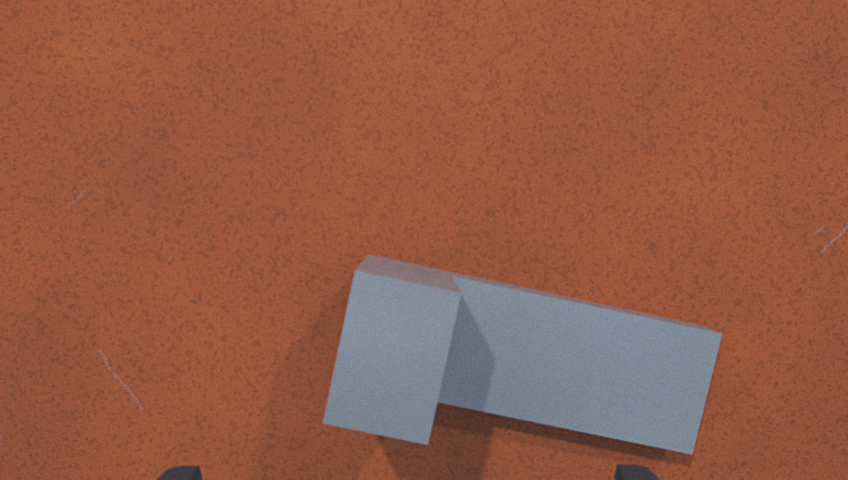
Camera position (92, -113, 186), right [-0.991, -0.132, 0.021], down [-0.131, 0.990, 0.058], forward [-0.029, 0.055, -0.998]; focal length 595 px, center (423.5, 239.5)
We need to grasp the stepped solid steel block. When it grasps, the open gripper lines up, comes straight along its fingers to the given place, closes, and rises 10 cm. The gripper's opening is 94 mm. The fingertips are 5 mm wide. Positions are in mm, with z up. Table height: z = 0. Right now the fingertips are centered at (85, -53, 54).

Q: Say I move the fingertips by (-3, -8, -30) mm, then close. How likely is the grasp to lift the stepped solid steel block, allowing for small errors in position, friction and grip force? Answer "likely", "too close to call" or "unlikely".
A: likely

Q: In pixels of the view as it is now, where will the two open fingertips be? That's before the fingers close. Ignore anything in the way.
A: (255, 395) and (594, 395)

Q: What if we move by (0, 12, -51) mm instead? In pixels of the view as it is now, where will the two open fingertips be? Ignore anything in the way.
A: (254, 437) and (553, 436)
